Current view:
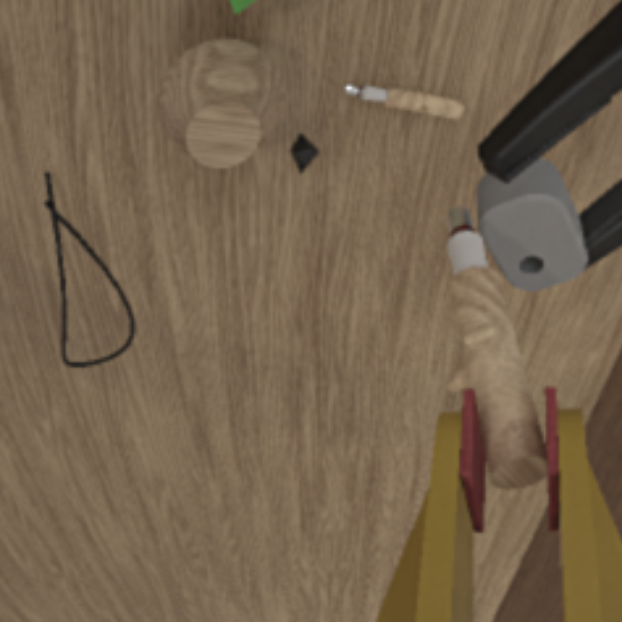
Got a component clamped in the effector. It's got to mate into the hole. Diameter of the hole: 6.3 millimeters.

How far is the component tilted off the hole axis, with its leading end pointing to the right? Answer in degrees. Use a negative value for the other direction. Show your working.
Leading end at (458, 215)
50 mm back along its center line: (498, 384)
If it were straight, that would be at (466, 389)
The difference has a component of 32.6 px to the right
At about 5.36 px/mm, that's 32.6 / 5.36 = 6.1 mm
Its rear end leans asin(6.1 / 50) = 7° that way, so its leading end points to the left
=> -7

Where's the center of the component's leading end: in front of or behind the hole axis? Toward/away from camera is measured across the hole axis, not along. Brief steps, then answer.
Leading end at (458, 215), hole at (531, 265)
Gap along the axis ≈ 0.5 mm
Pushed straight in, it lands at (458, 213)
Its miss has a component of 59.1 px toward the viewer
Scale that way ≈ 3.04 px/mm
Offset = 59.1 / 3.04 = 19.4 mm
=> In front

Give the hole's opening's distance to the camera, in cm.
18.0 cm
